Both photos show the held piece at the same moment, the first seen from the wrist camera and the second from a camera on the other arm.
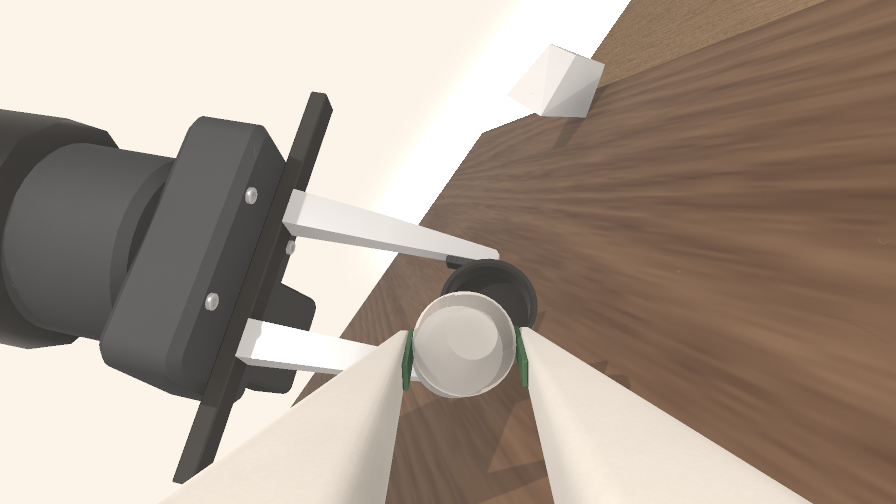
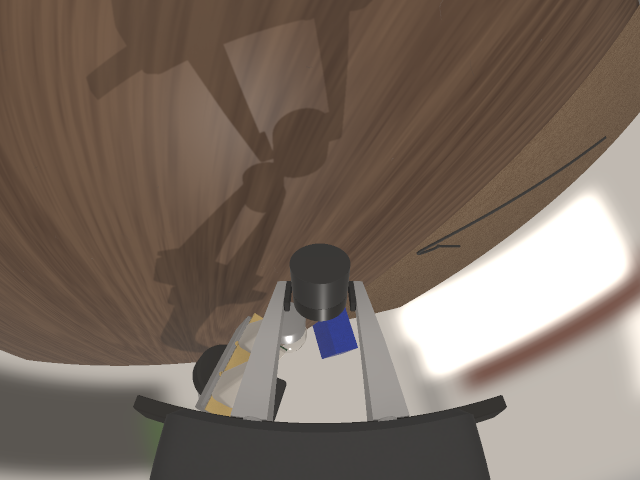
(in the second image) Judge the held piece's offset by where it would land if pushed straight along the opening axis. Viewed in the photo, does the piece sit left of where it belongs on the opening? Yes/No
Yes

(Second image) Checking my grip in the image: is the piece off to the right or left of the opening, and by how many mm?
Left, 19.1 mm

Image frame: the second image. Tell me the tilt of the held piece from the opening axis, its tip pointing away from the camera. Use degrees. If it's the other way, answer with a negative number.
-10

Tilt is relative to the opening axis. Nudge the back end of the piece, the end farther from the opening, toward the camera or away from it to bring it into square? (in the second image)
Toward the camera

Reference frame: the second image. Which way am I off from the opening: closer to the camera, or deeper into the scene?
Closer to the camera.

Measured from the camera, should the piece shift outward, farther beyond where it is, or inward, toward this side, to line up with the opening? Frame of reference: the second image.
Outward
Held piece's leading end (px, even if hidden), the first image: (453, 355)
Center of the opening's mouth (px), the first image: (488, 304)
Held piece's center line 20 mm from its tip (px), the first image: (463, 344)
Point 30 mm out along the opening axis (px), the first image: (491, 266)
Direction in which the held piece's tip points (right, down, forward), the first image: [-0.11, 0.28, 0.95]
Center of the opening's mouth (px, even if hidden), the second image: (320, 299)
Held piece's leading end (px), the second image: (285, 317)
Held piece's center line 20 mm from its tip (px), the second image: (286, 332)
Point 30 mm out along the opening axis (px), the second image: (320, 331)
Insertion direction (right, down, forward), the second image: [0.00, -0.80, -0.60]
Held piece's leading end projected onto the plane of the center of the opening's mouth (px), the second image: (283, 307)
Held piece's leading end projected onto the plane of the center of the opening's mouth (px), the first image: (454, 363)
